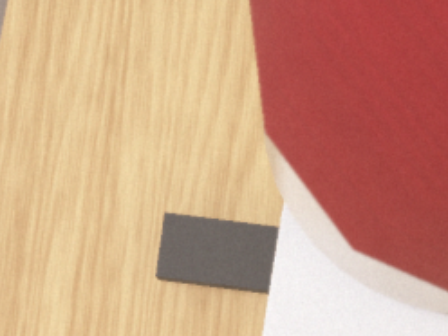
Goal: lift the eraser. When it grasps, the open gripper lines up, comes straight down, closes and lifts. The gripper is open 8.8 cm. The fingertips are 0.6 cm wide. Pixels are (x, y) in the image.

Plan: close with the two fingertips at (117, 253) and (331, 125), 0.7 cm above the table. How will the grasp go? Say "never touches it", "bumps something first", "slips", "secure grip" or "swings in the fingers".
slips
